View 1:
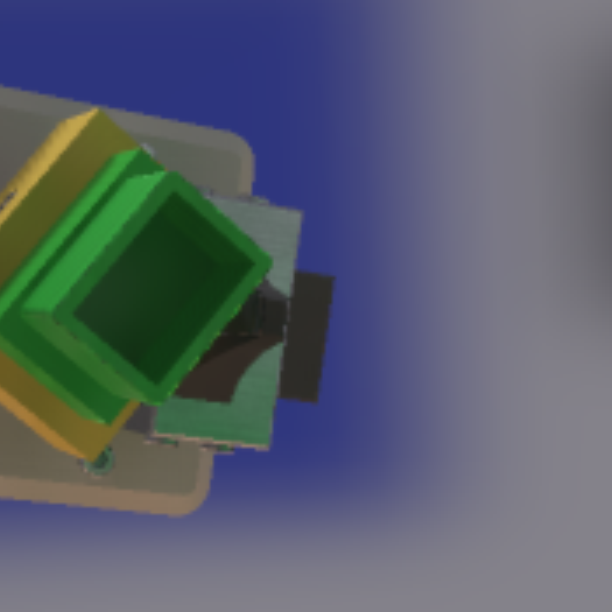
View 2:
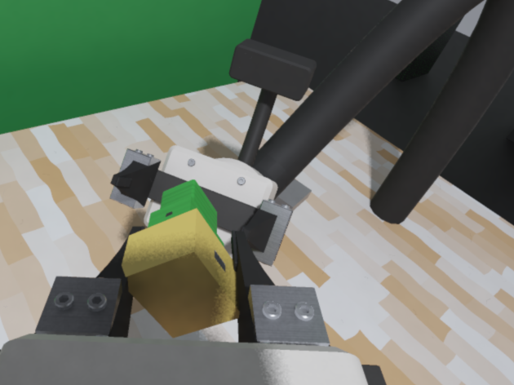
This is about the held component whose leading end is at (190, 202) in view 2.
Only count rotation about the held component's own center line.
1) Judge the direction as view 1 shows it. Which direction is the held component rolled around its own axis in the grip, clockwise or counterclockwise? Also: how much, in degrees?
32° clockwise
